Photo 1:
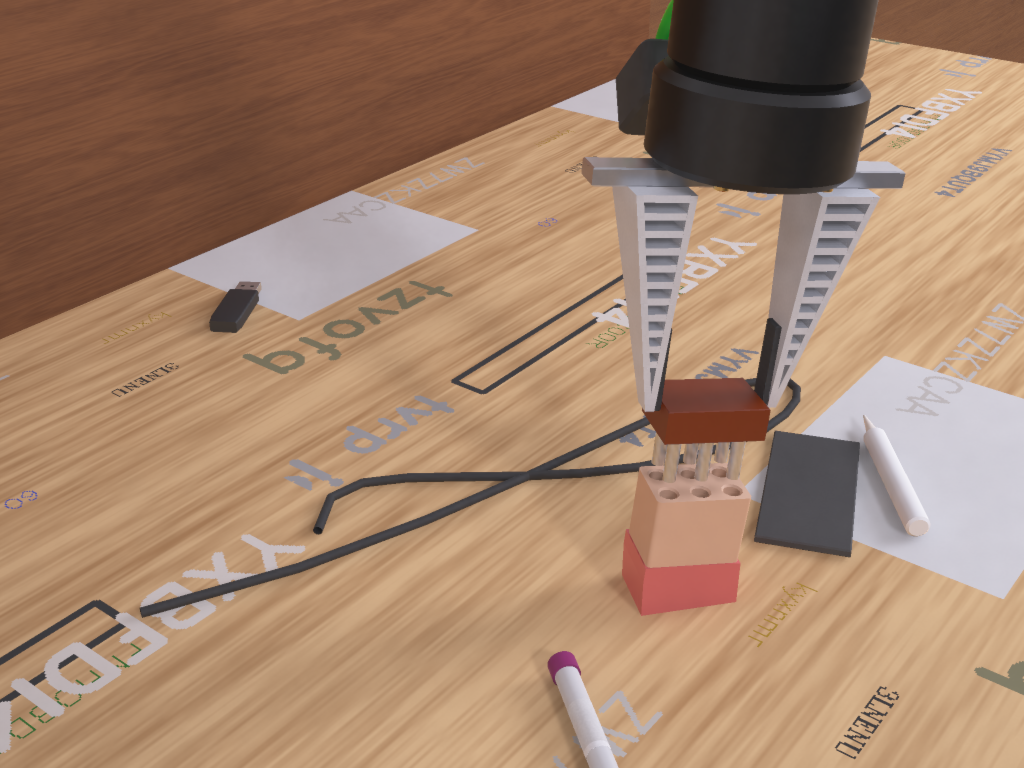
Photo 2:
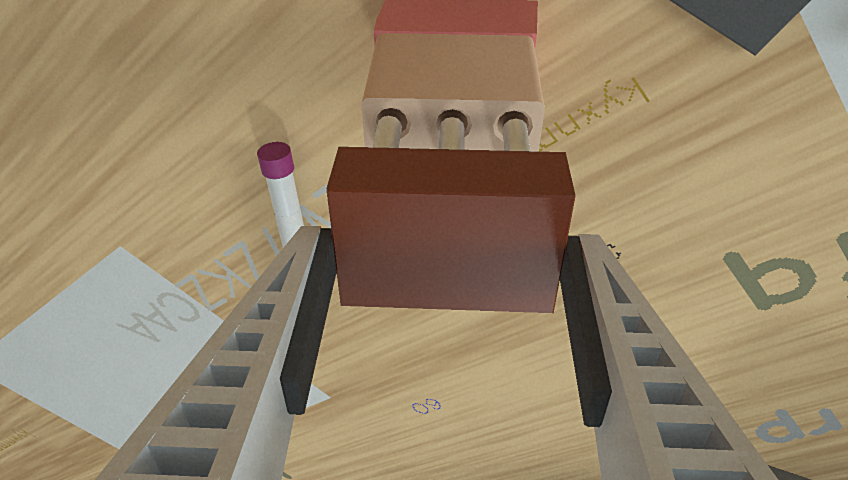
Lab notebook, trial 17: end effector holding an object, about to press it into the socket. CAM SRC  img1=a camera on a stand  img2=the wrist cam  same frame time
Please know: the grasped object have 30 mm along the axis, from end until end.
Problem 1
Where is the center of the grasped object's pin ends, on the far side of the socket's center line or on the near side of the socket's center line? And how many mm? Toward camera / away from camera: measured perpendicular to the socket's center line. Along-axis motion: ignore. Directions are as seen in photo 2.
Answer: near side, 1.8 mm

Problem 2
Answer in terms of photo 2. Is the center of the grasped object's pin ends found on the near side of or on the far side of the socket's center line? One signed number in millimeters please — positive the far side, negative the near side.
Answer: -1.8

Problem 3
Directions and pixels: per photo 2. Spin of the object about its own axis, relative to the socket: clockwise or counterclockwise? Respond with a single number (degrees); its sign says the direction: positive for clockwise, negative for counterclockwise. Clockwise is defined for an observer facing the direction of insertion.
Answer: 0.0

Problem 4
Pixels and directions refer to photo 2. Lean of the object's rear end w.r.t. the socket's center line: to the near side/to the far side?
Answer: near side

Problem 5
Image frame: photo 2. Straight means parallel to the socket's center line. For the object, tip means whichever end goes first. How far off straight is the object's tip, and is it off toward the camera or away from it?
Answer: 3.0°, away from the camera
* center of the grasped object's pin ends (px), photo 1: [695, 469]
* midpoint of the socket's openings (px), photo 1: [694, 482]
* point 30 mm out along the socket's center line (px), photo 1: [708, 410]
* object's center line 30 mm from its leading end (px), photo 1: [707, 395]
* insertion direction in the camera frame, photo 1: [-0.09, 0.87, 0.48]
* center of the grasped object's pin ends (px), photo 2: [451, 155]
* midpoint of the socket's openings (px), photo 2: [451, 150]
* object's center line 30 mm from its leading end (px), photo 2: [448, 255]
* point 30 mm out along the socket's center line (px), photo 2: [448, 252]
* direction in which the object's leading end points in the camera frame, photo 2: [0.05, -0.64, 0.77]
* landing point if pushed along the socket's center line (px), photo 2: [451, 143]
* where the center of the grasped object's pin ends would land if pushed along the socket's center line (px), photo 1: [693, 479]
